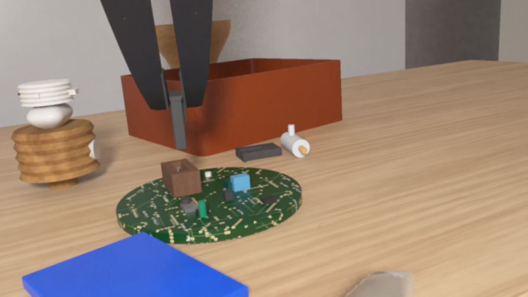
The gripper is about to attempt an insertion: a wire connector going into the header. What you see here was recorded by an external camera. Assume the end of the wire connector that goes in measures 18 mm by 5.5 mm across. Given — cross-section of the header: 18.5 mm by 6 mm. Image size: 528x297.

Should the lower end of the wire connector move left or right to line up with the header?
Left
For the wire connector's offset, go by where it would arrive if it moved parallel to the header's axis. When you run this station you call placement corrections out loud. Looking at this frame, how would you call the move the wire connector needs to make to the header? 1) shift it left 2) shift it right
1
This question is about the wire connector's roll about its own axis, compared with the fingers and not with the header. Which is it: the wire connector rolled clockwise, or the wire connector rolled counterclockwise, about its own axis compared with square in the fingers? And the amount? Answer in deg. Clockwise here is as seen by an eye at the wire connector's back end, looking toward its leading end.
9° counterclockwise
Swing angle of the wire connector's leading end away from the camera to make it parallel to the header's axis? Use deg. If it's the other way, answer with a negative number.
0
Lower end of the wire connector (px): (180, 145)
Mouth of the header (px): (179, 166)
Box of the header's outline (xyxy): [169, 161, 189, 171]
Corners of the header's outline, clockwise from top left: (169, 163), (180, 161), (189, 169), (177, 171)
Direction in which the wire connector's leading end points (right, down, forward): [0.07, 0.97, 0.25]
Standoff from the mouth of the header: 11 mm
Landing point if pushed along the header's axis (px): (183, 165)
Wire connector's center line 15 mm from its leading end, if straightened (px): (177, 117)
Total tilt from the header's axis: 0°
